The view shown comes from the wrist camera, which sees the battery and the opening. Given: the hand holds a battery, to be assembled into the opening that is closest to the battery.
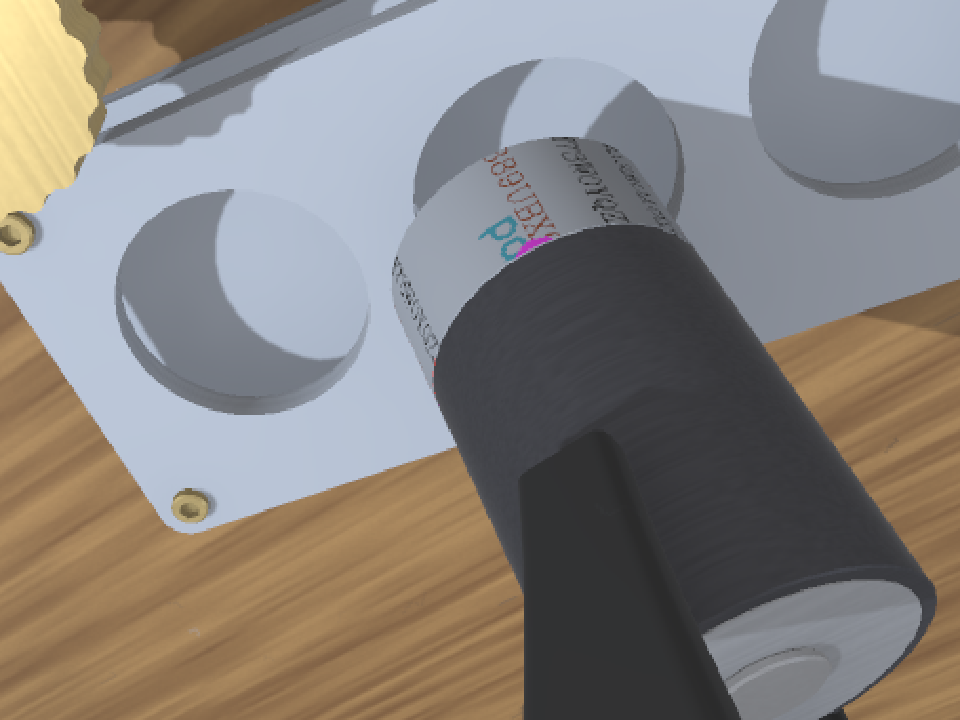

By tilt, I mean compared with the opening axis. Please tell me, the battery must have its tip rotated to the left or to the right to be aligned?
To the right.

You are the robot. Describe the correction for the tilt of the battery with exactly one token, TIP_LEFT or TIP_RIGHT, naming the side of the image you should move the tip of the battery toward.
TIP_RIGHT

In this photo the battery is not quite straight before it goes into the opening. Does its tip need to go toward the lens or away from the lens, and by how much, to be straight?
Away from the lens, 17°

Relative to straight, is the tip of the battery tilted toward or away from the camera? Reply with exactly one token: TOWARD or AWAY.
TOWARD

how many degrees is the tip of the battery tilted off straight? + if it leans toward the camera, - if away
+17°

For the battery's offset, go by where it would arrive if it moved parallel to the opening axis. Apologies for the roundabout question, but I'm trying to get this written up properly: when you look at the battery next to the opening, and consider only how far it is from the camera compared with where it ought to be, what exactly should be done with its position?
Move it closer to the camera

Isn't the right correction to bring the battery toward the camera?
Yes

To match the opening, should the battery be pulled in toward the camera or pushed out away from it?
Pulled in

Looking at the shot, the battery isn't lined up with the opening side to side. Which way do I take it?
Right
